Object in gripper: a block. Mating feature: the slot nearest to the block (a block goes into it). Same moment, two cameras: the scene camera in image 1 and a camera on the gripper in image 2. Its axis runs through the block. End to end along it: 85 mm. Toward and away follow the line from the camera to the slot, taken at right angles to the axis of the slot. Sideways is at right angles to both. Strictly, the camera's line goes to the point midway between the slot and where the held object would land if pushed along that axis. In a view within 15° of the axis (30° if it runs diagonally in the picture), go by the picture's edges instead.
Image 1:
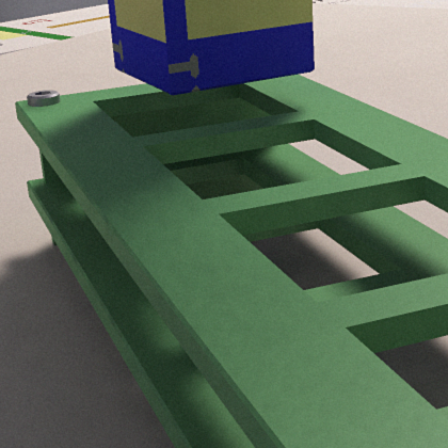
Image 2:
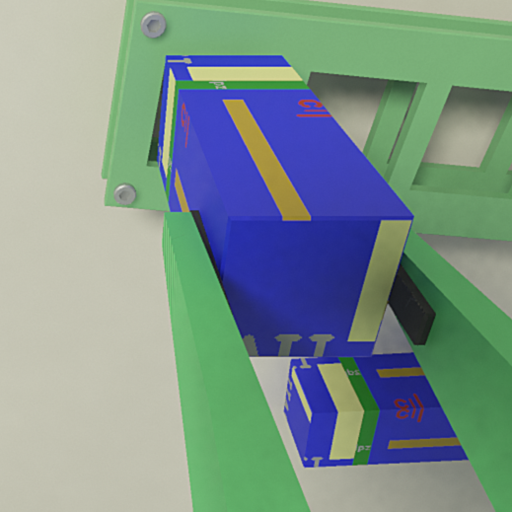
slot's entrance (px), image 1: (190,106)
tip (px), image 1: (211,71)
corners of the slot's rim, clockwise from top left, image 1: (92,101), (238,80), (298,111), (132,137)
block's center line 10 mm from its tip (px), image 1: (208,21)
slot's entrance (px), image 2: (213,119)
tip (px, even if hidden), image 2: (216,109)
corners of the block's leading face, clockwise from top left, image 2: (167,56), (279,56), (262,158), (158,158)
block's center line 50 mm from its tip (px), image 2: (259,197)
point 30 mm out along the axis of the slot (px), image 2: (234,166)
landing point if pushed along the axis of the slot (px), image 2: (212,101)
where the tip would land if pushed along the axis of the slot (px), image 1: (213,101)
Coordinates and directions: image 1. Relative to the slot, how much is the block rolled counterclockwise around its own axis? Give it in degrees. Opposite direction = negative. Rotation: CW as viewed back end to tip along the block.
5.7
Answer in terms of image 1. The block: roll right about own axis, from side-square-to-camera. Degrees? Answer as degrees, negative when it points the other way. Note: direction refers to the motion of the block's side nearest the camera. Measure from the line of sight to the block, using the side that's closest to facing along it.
23.9
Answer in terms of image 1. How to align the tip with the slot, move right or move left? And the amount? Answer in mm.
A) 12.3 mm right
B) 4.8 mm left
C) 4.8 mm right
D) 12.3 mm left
B
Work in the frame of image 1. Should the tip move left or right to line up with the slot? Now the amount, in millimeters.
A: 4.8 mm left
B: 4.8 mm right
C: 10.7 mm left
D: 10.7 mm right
A
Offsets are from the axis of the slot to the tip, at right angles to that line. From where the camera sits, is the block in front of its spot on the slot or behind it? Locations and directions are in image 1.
behind
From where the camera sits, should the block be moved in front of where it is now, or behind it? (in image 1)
in front
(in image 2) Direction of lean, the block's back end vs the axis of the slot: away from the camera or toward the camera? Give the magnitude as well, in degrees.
0.0°
